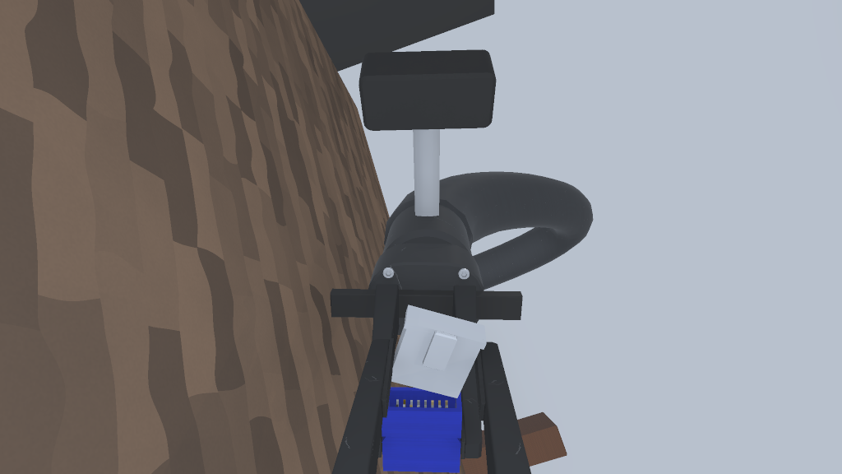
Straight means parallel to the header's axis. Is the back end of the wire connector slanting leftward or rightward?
It slants rightward.
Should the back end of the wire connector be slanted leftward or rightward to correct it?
It should be slanted leftward.
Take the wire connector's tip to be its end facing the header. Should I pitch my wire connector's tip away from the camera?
No.
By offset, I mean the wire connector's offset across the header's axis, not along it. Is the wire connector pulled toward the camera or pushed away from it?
pulled
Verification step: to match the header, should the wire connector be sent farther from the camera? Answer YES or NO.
YES
